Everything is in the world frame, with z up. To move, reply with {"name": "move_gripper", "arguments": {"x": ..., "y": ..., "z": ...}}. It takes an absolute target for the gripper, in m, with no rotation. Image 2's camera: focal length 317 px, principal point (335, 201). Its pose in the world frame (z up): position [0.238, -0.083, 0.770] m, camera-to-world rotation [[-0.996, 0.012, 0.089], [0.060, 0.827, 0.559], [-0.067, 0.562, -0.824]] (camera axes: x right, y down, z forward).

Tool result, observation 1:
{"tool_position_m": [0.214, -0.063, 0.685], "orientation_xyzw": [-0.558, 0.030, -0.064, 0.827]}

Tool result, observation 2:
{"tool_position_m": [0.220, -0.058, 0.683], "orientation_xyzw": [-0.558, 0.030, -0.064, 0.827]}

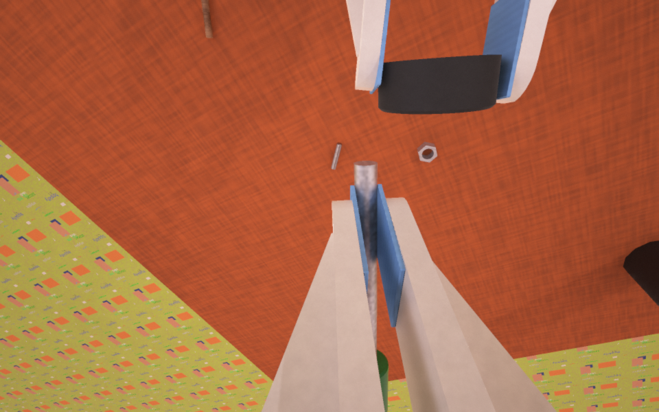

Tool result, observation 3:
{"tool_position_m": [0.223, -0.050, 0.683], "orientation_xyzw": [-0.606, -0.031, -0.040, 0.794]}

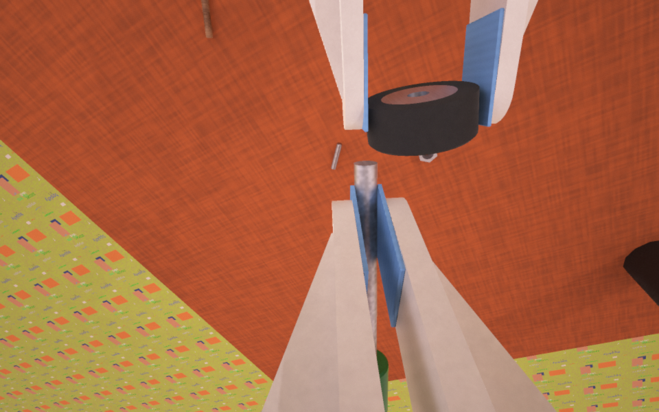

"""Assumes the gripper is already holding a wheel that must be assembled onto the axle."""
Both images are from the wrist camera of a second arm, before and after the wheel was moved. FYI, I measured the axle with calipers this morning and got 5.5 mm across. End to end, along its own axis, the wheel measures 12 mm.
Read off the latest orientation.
[-0.606, -0.031, -0.040, 0.794]
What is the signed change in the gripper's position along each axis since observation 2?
[0.003, 0.008, 0.000]
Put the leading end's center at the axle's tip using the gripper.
{"name": "move_gripper", "arguments": {"x": 0.239, "y": -0.052, "z": 0.702}}
